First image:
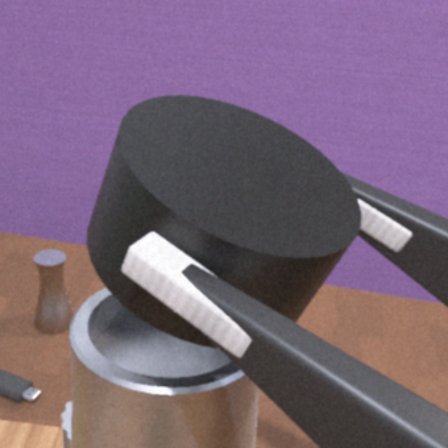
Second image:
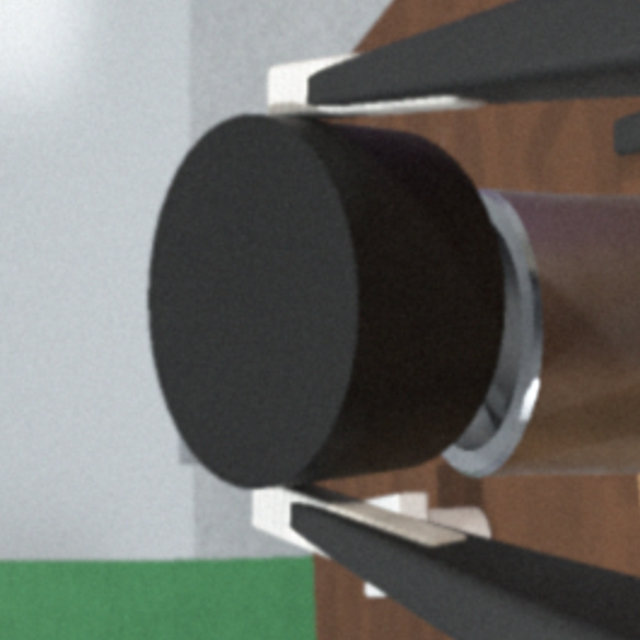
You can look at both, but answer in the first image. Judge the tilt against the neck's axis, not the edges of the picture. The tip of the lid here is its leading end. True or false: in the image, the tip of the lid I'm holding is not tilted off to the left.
False
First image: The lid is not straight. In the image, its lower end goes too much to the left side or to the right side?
left
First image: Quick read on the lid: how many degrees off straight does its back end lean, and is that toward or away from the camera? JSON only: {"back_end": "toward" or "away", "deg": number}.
{"back_end": "toward", "deg": 11}
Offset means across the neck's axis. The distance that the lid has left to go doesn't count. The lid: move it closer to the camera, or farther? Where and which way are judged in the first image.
Closer
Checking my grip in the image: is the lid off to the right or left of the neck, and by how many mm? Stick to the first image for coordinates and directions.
Right, 6.7 mm
